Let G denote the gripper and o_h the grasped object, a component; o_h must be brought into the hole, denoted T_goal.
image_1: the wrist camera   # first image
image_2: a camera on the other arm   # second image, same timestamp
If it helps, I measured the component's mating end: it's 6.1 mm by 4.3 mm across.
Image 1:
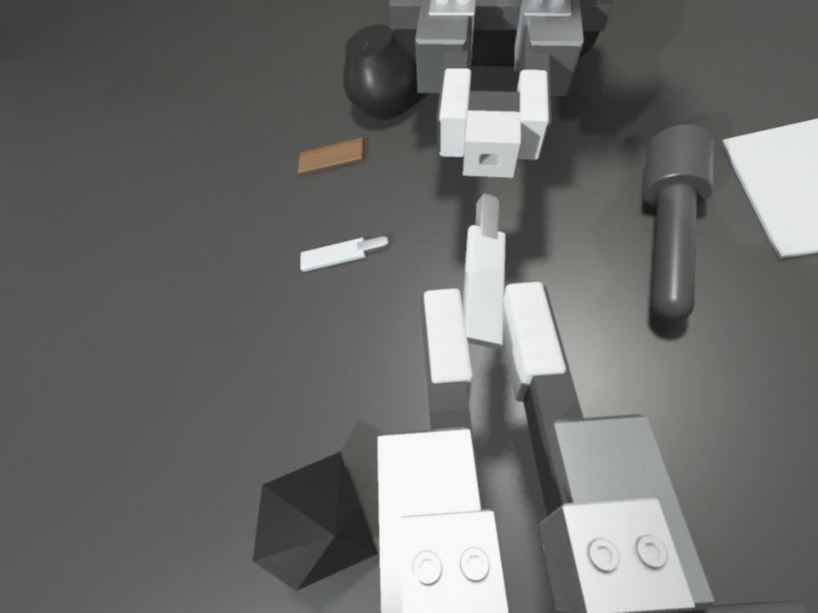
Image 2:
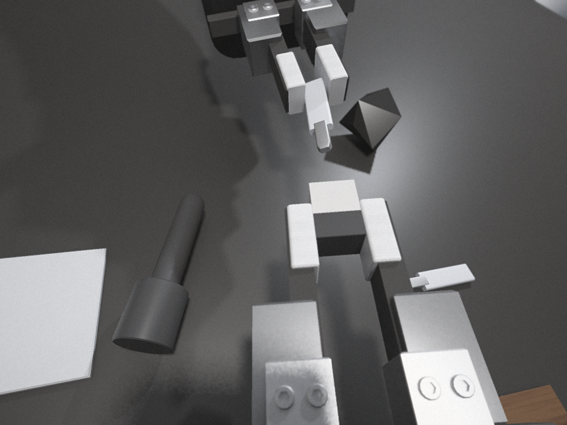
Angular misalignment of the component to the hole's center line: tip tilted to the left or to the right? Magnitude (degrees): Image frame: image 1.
0°
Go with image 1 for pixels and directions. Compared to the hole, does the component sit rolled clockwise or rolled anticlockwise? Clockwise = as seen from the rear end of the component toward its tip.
Clockwise
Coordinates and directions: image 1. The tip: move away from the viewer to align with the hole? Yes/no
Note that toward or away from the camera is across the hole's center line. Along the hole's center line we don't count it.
Yes
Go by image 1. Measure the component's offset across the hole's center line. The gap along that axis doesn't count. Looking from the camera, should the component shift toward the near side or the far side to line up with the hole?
Far side
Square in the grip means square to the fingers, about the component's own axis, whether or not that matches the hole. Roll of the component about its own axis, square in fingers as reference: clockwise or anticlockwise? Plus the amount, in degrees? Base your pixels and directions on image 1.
Clockwise, 17°
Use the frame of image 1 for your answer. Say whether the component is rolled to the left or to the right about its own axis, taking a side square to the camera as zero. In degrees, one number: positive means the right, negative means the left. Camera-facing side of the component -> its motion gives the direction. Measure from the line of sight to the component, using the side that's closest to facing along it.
+22
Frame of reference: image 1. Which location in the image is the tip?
(488, 197)
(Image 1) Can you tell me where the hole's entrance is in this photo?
(490, 160)
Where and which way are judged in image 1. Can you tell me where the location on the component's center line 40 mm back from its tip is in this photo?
(482, 316)
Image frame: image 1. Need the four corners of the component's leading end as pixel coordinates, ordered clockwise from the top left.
(483, 193), (496, 196), (492, 202), (480, 199)
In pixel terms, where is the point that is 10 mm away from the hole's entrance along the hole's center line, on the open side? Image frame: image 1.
(488, 183)
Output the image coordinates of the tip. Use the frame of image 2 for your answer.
(325, 150)
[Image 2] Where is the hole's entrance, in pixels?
(330, 193)
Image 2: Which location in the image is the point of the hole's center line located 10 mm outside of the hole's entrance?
(326, 174)
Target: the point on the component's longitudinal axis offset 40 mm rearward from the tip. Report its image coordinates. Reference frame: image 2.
(314, 93)
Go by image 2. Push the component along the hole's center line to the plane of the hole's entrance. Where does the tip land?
(331, 186)
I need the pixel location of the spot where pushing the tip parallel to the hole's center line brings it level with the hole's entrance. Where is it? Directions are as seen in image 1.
(490, 149)
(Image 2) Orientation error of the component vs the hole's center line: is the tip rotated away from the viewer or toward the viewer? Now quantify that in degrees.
0°
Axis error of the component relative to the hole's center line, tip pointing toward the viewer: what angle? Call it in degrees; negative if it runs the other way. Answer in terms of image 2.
0
